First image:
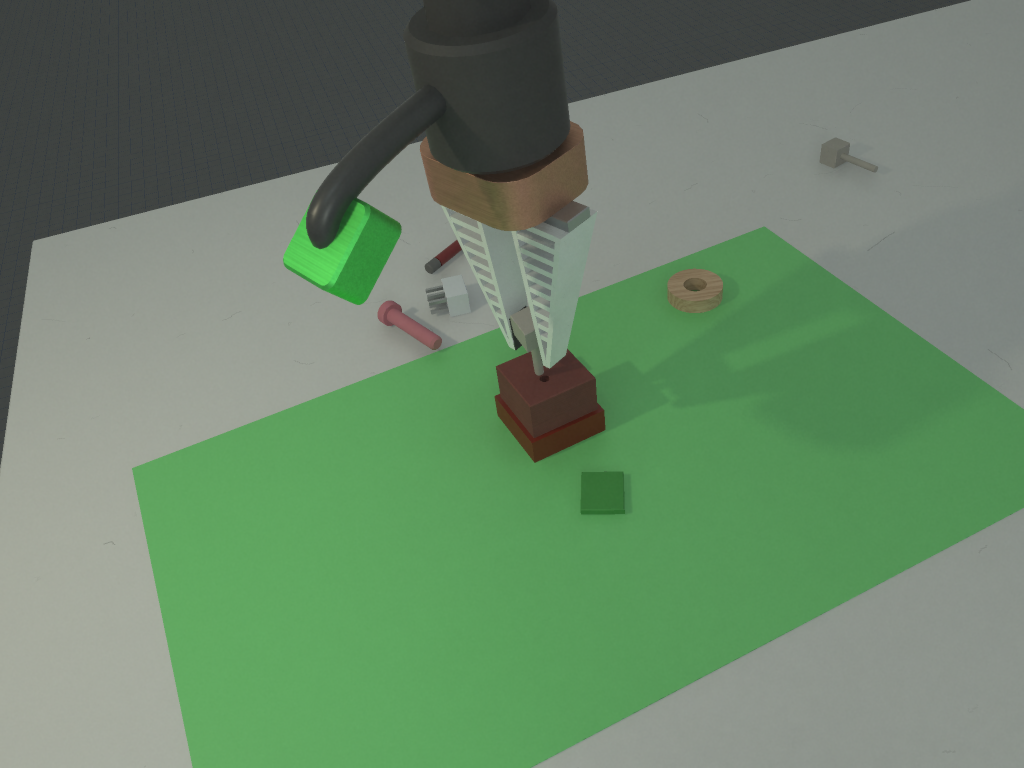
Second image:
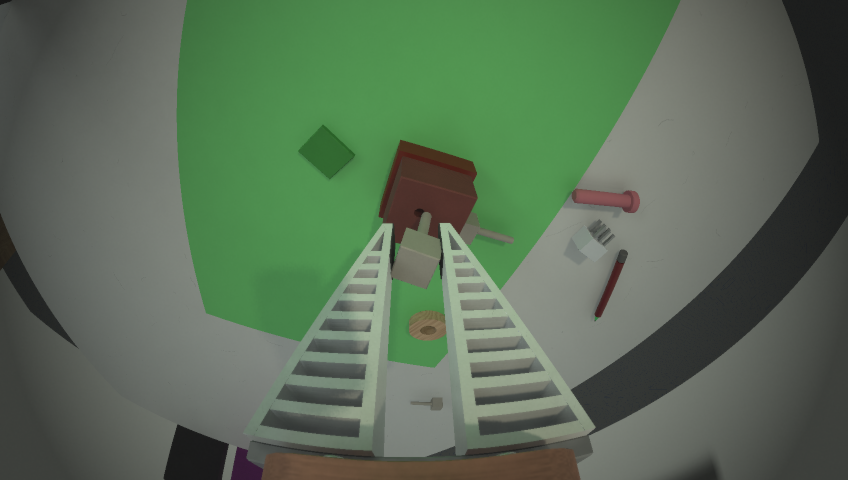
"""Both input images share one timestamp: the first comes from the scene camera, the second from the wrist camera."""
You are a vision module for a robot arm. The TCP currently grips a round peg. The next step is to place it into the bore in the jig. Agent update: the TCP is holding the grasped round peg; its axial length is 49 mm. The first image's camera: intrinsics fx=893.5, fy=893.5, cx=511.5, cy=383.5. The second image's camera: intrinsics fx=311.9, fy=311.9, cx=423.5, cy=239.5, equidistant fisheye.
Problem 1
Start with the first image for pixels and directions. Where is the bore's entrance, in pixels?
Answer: [544, 378]

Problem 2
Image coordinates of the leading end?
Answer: [539, 371]

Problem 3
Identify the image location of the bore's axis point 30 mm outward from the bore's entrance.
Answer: [540, 338]

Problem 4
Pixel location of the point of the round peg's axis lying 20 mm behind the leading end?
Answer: [535, 350]

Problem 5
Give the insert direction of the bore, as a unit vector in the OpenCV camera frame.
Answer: [0.11, 0.74, 0.66]

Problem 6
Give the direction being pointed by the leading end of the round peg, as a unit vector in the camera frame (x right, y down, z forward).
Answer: [0.12, 0.58, 0.81]

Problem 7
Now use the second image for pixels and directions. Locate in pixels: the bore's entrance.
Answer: [419, 213]

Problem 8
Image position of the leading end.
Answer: [426, 216]

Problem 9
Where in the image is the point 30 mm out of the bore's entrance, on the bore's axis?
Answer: [420, 249]

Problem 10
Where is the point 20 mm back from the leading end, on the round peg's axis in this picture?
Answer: [422, 234]

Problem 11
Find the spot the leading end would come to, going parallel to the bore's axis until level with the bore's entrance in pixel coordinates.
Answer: [426, 212]

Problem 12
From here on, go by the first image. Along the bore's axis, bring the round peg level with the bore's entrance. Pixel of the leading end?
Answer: [539, 376]

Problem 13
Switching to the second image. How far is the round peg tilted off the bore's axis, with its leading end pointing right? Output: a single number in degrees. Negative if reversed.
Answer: +8

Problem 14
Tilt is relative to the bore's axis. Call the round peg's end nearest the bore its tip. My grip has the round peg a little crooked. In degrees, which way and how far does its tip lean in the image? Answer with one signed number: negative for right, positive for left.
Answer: -8°

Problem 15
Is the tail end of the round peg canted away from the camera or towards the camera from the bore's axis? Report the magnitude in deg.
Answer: 10° towards

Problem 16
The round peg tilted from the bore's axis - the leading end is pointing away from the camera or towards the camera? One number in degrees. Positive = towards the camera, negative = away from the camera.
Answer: -10
